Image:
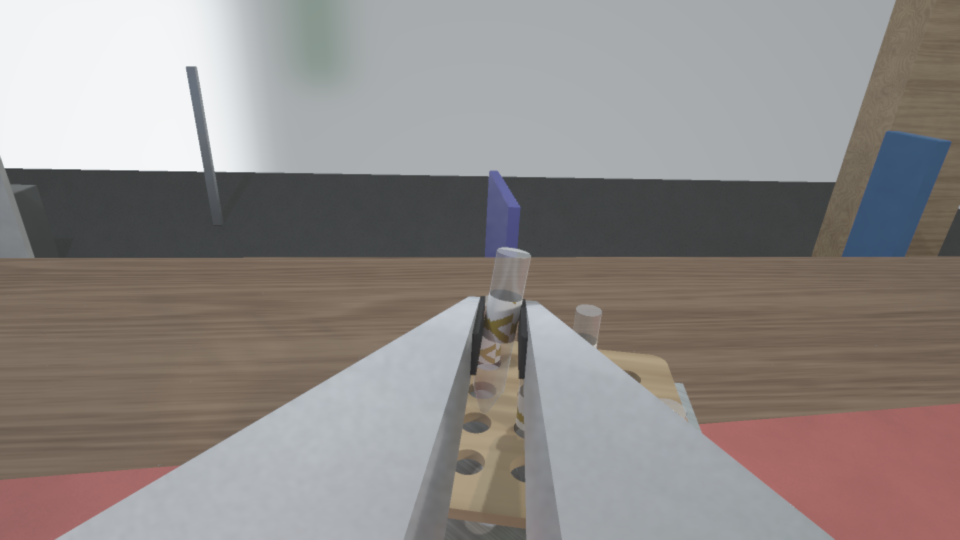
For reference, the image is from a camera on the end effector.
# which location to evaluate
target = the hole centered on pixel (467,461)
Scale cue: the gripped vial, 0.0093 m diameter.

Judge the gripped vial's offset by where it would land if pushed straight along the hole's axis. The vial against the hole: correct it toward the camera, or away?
toward the camera
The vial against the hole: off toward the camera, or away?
away
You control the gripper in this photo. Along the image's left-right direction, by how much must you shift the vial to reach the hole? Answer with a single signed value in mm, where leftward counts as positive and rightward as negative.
+4.1 mm
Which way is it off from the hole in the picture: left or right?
Right
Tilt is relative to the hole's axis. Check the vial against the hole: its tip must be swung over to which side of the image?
Right
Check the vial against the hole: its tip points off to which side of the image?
Left
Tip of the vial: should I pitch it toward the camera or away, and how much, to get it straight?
Away, 6°
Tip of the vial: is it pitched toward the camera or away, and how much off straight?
Toward, 6°
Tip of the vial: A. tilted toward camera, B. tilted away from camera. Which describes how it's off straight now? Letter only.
A
